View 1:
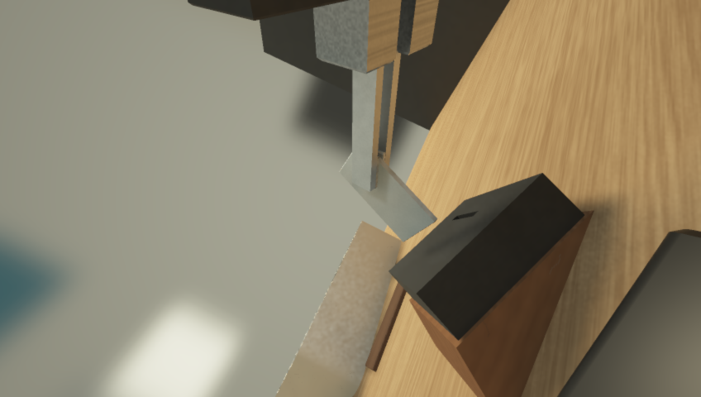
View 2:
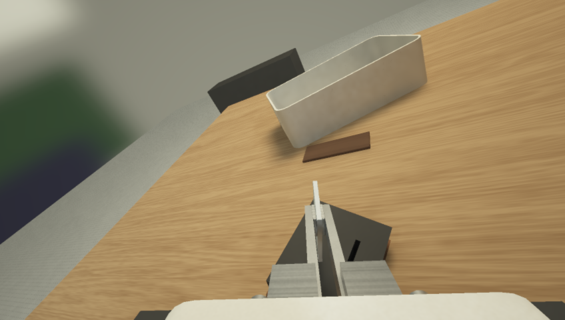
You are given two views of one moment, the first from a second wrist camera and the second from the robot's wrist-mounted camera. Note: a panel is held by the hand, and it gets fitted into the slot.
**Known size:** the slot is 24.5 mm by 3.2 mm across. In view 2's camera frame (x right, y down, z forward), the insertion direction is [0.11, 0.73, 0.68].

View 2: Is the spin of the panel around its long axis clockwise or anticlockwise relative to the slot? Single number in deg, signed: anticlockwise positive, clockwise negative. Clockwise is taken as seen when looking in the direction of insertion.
+29
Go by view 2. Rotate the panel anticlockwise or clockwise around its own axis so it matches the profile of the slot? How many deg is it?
clockwise, 29°
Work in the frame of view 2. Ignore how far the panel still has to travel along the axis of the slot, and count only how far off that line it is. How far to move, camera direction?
1.6 mm toward the camera.
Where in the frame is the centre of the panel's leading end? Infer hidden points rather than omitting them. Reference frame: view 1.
(419, 231)
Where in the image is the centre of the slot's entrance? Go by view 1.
(464, 216)
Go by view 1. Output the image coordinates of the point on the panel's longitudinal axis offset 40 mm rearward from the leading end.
(354, 161)
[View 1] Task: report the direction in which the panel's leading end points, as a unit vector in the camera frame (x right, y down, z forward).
[0.67, 0.74, -0.10]
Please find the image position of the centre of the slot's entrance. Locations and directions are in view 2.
(351, 257)
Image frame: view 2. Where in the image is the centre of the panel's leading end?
(318, 242)
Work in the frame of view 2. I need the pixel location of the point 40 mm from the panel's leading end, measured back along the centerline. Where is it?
(317, 202)
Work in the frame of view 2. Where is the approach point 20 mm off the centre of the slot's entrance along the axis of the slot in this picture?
(354, 240)
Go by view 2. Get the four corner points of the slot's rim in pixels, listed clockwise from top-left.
(355, 239), (360, 241), (347, 277), (342, 274)
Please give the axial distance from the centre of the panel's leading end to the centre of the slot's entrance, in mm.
8.7 mm
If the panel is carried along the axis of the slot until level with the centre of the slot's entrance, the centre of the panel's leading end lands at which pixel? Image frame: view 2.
(318, 249)
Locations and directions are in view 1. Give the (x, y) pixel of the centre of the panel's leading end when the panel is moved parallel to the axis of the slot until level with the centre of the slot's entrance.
(434, 247)
